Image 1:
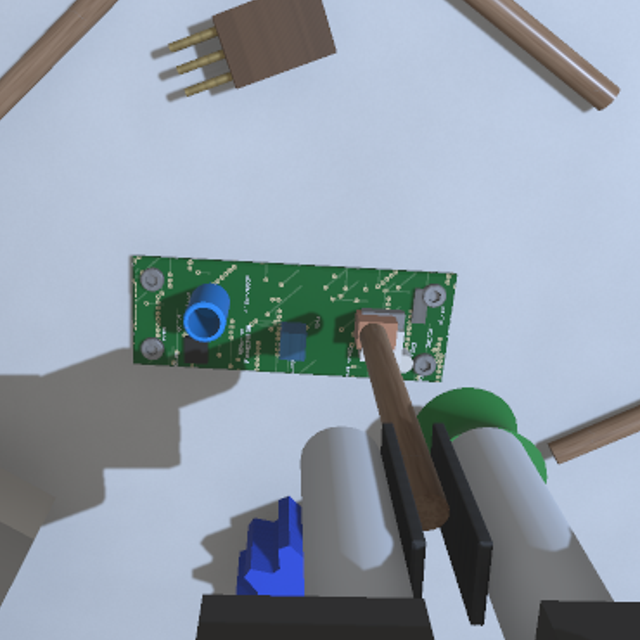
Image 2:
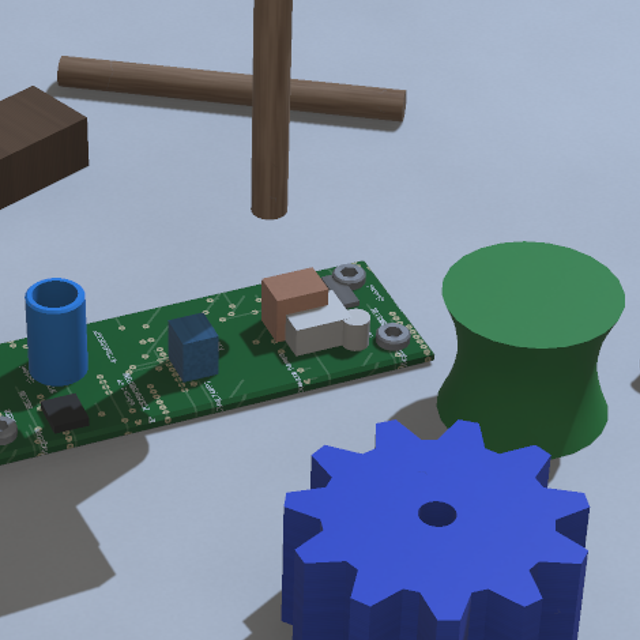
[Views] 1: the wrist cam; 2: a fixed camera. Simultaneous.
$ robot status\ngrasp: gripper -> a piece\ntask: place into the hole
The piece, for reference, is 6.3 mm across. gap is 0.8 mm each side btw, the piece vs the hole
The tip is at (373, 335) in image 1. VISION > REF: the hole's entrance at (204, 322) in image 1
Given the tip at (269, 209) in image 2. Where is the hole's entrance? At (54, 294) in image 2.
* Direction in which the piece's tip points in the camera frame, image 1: [0.04, -0.35, 0.94]
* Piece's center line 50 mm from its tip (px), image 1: (405, 442)
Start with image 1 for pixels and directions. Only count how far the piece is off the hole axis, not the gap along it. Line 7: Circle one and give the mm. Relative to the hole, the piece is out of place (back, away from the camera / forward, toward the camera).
Back, away from the camera, 1.1 mm
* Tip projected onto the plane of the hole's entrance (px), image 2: (268, 240)
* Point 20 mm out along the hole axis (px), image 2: (50, 196)
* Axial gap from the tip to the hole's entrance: 6.4 mm
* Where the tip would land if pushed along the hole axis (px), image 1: (370, 326)
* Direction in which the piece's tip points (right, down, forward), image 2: [0.02, 0.79, 0.61]
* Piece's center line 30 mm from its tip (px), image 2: (272, 59)
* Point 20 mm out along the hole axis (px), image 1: (194, 354)
